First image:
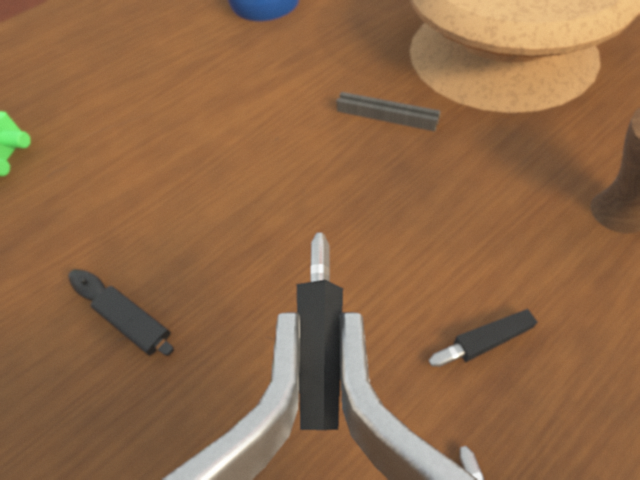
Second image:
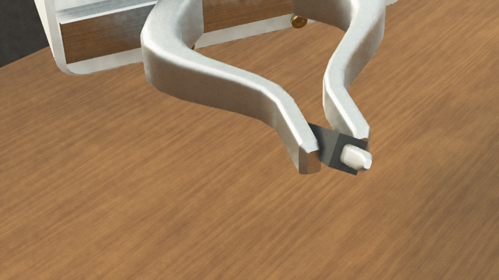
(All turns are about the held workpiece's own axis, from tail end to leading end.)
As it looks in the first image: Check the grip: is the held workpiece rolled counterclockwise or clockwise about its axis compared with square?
Counterclockwise
